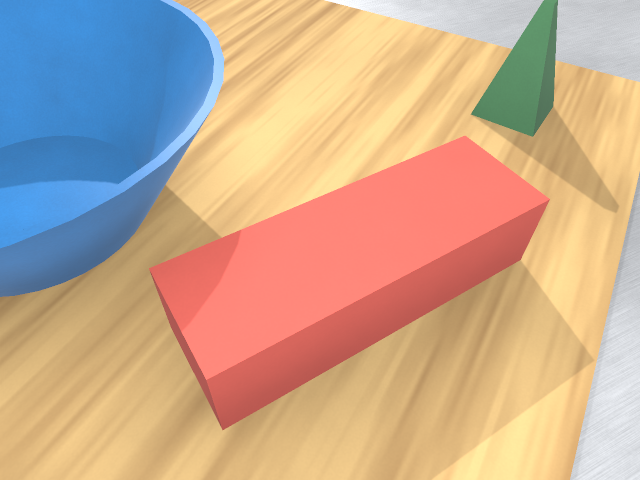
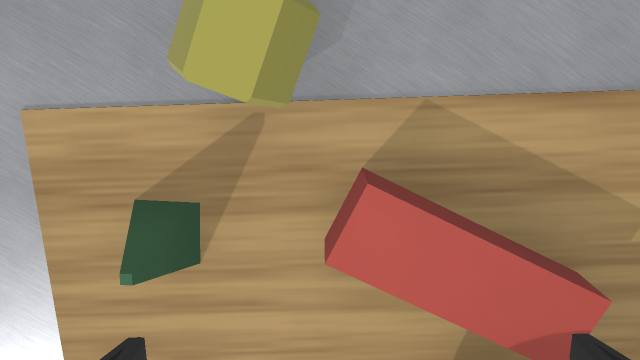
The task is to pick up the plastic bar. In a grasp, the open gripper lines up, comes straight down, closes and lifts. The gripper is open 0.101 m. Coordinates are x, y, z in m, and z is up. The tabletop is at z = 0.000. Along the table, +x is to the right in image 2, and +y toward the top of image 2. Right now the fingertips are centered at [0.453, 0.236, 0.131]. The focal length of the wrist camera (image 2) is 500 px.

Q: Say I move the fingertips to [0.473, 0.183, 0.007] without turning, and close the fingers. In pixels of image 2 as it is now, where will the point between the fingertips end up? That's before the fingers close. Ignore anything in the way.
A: [380, 303]

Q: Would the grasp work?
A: No

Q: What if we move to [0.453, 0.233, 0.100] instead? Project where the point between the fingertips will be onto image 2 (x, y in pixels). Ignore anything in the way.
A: [350, 297]

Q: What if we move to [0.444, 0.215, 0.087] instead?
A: [321, 329]

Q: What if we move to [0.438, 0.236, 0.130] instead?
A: [294, 345]

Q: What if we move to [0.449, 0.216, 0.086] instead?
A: [335, 326]

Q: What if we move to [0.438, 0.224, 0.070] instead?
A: [304, 282]

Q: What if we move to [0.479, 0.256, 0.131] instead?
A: [475, 271]

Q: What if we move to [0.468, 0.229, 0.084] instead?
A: [392, 286]
